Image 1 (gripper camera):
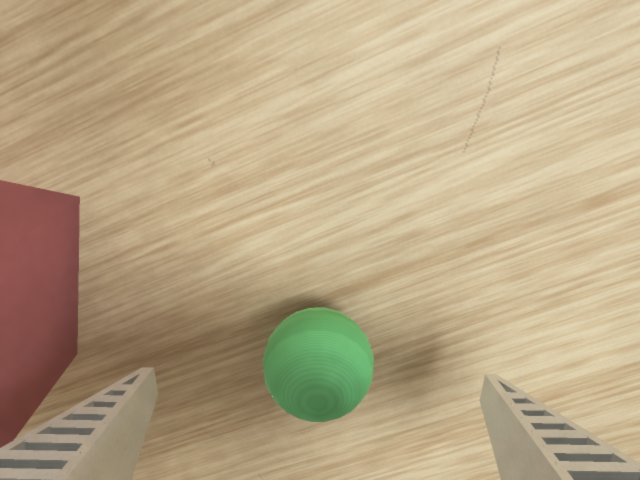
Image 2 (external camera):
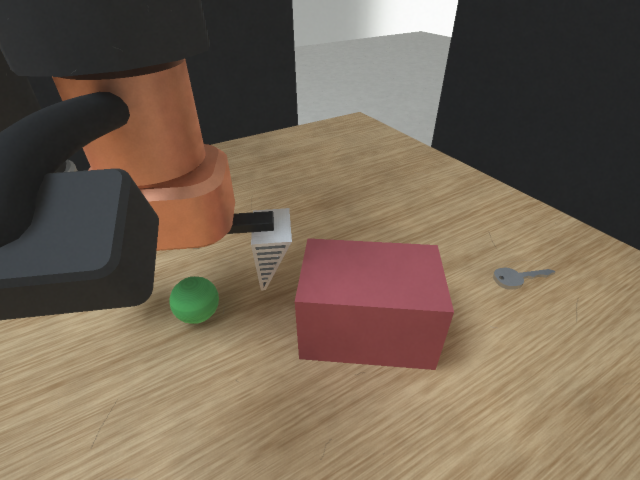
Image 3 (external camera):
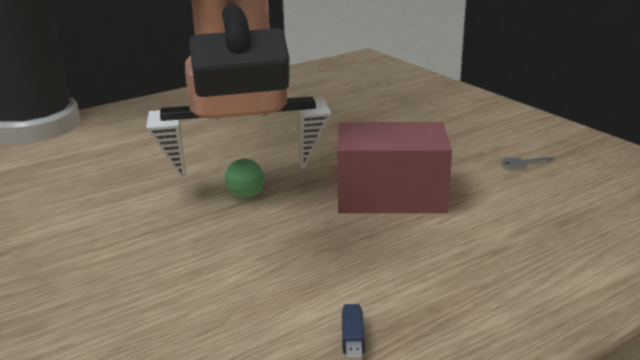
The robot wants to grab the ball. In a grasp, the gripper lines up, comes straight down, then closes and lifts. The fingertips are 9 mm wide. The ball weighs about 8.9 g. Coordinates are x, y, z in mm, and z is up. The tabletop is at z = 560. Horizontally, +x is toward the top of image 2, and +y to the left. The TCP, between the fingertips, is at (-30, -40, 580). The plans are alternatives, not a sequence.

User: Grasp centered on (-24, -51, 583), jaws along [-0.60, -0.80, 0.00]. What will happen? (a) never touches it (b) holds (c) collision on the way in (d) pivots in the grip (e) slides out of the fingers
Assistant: e

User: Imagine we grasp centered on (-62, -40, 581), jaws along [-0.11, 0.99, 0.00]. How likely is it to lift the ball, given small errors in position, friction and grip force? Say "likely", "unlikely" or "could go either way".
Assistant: unlikely

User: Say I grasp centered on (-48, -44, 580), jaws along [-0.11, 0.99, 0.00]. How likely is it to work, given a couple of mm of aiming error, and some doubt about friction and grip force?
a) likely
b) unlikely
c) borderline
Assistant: b
